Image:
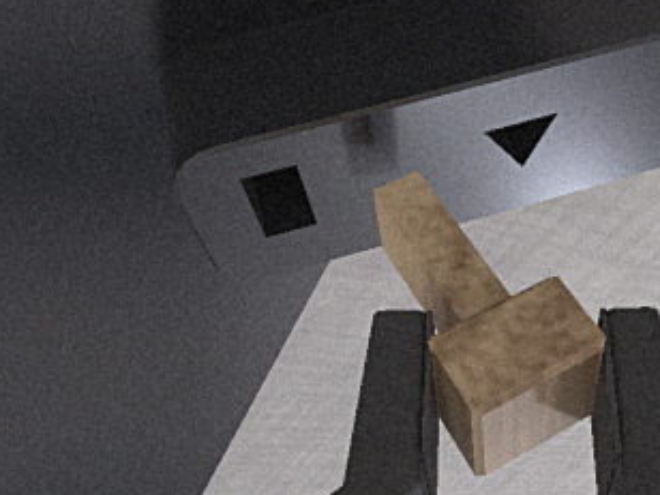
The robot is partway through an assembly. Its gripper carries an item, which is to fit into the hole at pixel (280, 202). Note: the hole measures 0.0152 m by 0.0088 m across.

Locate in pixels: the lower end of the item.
[400, 210]
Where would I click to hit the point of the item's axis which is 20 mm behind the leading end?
[462, 301]
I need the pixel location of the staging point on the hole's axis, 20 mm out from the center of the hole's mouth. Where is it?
[302, 302]
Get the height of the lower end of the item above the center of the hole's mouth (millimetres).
9.0
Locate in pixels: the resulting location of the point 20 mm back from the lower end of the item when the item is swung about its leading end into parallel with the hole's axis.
[433, 314]
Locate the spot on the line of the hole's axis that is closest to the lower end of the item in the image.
[289, 245]
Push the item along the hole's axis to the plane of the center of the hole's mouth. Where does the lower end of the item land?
[386, 169]
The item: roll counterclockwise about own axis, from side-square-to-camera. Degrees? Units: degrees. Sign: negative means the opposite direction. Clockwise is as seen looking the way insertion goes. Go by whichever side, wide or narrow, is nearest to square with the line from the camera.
-16.8
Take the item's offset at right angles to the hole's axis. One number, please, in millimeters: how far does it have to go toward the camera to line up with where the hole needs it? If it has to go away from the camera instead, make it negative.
-1.4 mm
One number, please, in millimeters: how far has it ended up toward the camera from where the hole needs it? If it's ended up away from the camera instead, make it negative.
+1.4 mm
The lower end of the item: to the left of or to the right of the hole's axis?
right
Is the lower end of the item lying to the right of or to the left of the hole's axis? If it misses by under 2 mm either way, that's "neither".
right
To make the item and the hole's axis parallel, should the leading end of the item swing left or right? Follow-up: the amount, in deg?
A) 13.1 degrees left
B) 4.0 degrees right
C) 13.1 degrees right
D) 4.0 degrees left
C
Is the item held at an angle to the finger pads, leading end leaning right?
no
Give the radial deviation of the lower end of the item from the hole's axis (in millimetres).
17.7
